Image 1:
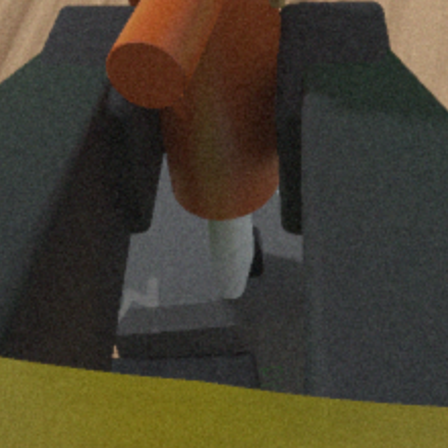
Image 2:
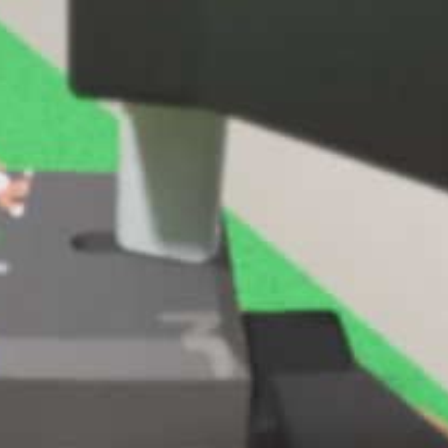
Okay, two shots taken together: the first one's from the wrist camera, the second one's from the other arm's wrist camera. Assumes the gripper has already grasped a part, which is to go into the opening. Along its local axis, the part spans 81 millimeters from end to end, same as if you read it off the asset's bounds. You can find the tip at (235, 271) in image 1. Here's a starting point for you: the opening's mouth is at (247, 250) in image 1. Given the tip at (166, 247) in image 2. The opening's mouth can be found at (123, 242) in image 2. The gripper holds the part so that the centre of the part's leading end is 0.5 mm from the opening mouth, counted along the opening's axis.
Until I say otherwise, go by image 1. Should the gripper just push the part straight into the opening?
Not yet. Tilt the part's tail end 2.6° away from the viewer, pivoting on its tip. Turn it 17.7° anticlockwise, as seen from its tail end. Move the part 2 mm to the right and 3 mm away from the viewer. Then slide it straight in.

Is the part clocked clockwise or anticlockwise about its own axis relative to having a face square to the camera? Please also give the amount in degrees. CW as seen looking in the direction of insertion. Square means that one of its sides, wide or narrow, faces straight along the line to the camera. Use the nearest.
Clockwise, 16.4°

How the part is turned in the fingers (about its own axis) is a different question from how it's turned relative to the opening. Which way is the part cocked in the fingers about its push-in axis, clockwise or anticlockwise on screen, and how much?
clockwise, 9.2°
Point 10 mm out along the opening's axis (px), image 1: (241, 184)
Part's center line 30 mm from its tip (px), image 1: (214, 42)
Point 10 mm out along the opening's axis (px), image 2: (121, 127)
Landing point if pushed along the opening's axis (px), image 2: (166, 252)
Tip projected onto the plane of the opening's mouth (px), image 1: (235, 274)

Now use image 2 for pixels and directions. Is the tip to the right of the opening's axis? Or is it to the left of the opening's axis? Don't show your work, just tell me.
Right

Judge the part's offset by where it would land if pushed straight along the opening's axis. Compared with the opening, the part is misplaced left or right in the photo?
Right
